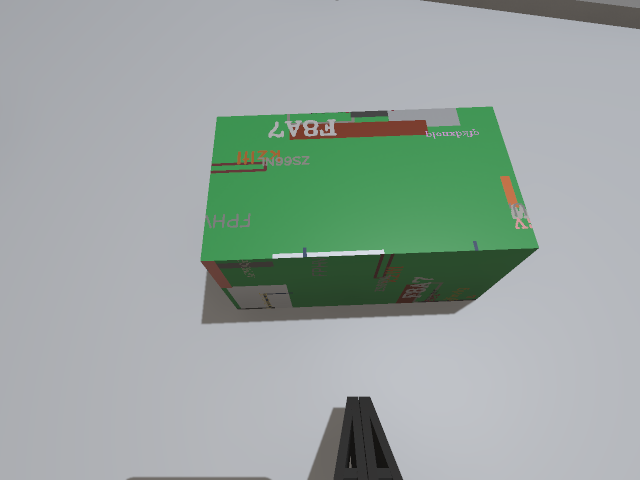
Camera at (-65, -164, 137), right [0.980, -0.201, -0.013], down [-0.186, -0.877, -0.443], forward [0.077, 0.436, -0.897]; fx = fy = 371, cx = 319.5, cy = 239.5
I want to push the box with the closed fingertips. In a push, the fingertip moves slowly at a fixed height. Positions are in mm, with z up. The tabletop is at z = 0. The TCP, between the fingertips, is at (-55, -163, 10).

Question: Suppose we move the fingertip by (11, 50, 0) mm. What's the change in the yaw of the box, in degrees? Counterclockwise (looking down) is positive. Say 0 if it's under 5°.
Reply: 0
